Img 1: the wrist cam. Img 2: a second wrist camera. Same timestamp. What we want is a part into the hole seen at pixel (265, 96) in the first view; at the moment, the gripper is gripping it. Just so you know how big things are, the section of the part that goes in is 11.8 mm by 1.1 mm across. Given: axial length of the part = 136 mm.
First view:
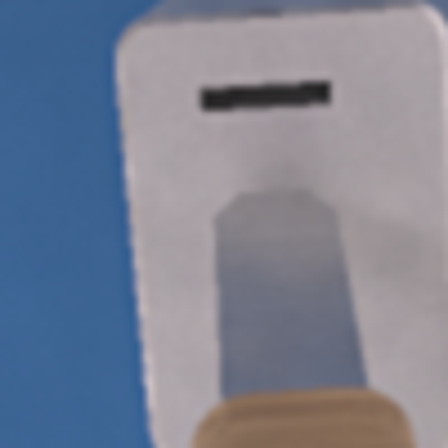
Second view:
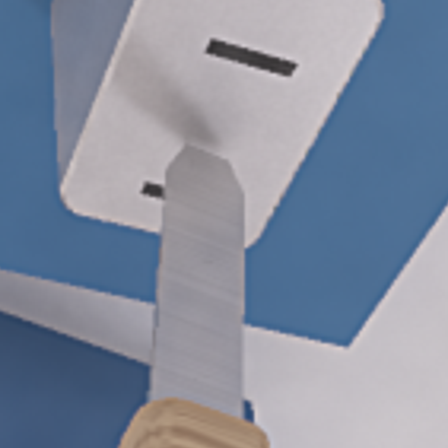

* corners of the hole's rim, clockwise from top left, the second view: [145, 181], [225, 201], [219, 213], [139, 193]
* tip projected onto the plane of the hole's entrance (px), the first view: [273, 191]

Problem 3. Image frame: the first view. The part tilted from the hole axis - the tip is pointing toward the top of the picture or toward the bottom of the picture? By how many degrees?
6 degrees up

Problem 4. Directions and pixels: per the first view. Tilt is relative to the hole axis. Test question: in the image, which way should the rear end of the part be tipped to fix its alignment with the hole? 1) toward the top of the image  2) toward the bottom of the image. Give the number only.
1
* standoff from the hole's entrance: 1 mm
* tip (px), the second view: [206, 153]

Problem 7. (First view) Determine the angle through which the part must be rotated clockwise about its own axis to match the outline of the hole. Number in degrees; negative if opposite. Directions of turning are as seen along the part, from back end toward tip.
-1
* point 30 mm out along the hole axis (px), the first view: [215, 158]
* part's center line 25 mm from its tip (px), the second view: [202, 251]
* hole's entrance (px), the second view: [182, 197]
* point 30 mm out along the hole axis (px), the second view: [199, 344]
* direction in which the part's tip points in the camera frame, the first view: [0.00, -0.51, 0.86]

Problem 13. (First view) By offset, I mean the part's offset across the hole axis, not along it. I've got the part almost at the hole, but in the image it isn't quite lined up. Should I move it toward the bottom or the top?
top

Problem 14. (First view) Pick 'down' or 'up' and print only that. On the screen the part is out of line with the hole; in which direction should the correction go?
up
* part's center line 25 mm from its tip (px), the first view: [282, 281]
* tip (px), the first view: [272, 193]

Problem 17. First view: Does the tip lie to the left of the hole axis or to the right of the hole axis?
right
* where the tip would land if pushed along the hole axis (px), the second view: [206, 148]

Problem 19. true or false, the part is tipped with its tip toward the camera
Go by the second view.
false

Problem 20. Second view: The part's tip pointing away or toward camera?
away
